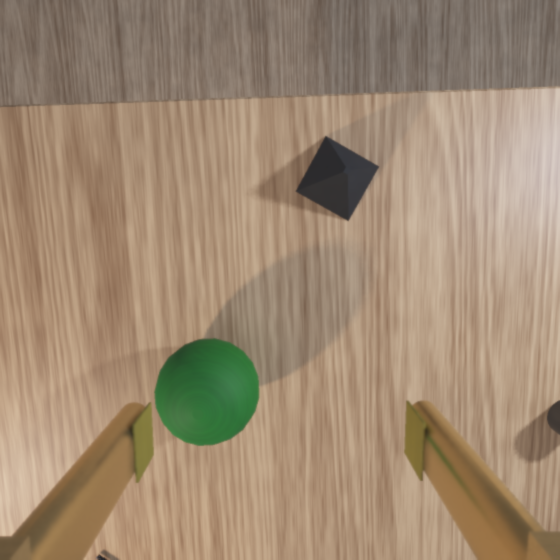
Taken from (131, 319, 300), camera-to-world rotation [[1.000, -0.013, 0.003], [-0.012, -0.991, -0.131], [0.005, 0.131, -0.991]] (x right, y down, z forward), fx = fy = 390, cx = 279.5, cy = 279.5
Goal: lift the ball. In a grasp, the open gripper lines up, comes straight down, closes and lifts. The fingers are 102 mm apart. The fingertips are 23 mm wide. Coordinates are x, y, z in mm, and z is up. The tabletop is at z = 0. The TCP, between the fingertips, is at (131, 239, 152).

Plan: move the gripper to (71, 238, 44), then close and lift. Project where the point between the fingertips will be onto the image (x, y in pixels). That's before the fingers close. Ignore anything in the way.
(190, 350)

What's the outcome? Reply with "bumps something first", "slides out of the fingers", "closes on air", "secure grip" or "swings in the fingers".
slides out of the fingers
